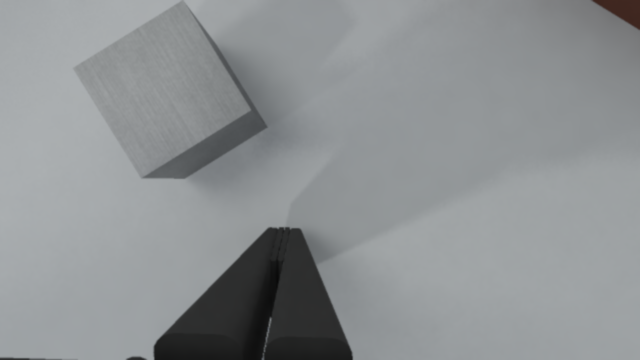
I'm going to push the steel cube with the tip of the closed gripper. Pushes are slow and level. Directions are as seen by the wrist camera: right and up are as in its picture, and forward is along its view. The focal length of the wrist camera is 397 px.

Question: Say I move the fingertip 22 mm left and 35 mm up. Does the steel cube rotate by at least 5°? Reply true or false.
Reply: false
